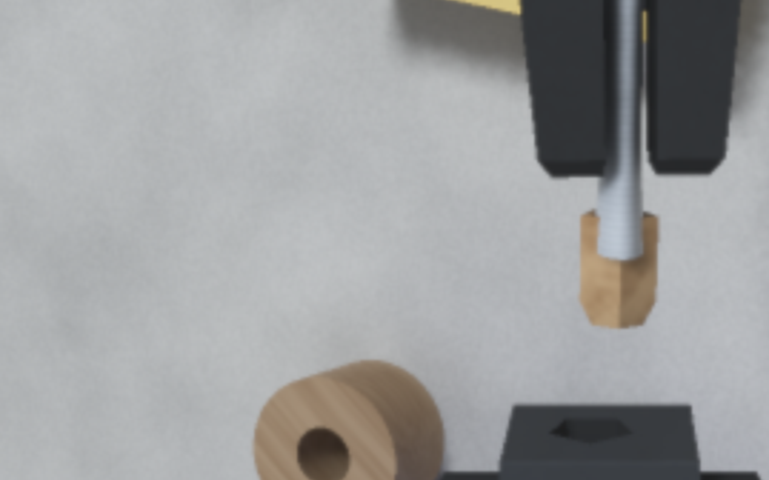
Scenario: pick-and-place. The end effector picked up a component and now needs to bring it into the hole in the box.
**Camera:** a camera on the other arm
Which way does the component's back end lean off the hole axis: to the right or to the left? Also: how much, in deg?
1.4 degrees right
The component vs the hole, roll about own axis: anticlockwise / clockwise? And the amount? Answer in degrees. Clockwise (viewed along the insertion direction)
3.3 degrees anticlockwise
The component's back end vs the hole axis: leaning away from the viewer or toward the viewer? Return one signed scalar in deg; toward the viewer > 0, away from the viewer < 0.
-1.6
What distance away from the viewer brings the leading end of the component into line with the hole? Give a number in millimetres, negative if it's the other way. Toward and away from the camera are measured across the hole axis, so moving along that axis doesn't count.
-2
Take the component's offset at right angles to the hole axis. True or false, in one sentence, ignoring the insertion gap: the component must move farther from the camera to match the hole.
False, it must not move farther from the camera.
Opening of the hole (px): (591, 429)
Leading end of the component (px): (616, 323)
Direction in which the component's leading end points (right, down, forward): [-0.02, 0.96, 0.29]
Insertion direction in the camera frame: [0.00, 0.95, 0.32]
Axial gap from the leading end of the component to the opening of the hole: 9 mm
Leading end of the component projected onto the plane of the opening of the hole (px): (616, 423)
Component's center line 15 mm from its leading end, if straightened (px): (616, 147)
